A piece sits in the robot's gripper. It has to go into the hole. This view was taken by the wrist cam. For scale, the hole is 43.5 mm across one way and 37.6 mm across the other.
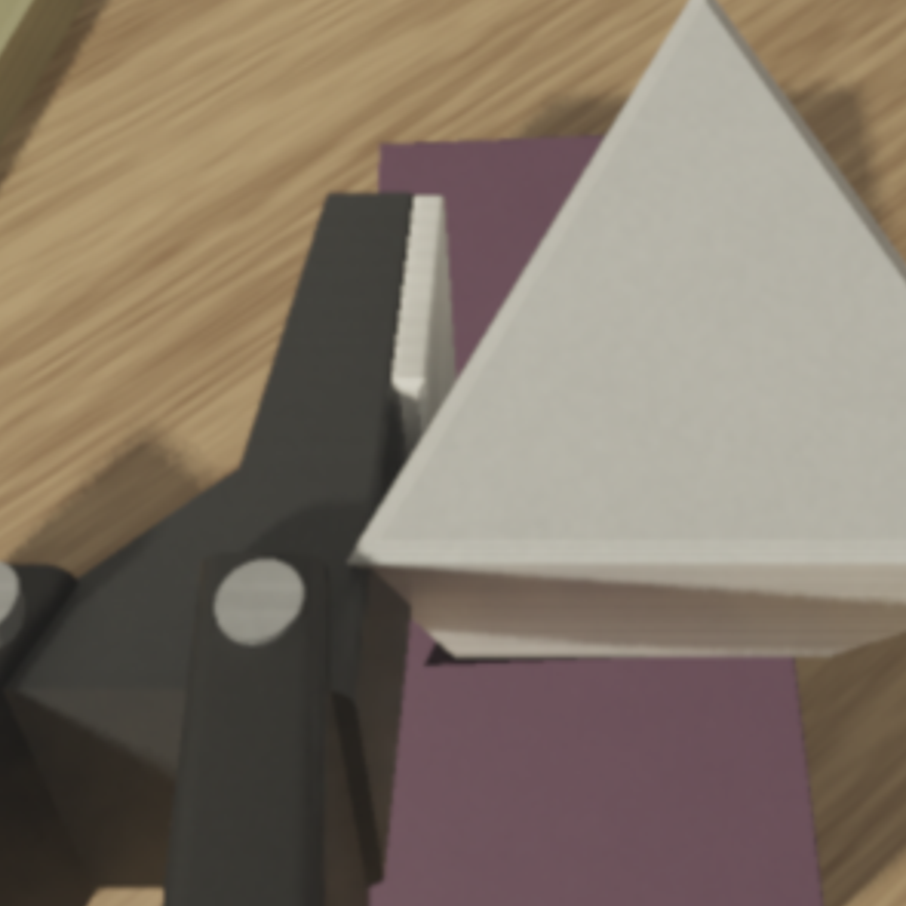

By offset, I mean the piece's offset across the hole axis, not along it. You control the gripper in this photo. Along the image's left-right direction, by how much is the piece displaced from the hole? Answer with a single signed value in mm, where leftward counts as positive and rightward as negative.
-8 mm
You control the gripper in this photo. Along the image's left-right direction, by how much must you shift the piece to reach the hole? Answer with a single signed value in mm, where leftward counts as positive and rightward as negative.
+8 mm
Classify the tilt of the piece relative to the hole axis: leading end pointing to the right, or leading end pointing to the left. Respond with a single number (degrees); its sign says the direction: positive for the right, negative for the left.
0
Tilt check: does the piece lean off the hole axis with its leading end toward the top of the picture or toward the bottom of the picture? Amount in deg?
Up, 3°
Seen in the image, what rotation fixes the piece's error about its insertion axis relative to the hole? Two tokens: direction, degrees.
anticlockwise 2
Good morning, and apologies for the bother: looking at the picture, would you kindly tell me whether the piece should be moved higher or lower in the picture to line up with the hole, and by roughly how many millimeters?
Higher, by 5 mm
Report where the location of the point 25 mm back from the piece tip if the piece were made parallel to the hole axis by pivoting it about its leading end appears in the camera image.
(650, 497)
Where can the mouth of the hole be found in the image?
(569, 568)
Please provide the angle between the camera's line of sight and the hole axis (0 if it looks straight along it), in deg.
9°
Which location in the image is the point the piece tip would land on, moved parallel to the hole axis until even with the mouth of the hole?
(624, 600)
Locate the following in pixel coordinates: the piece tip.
(638, 543)
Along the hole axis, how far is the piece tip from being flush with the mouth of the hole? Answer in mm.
Can't tell exactly from nearly end-on: roughly 37 to 60 mm. A side view would settle it.
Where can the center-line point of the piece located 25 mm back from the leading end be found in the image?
(651, 512)
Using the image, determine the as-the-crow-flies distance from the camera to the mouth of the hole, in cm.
21.9 cm
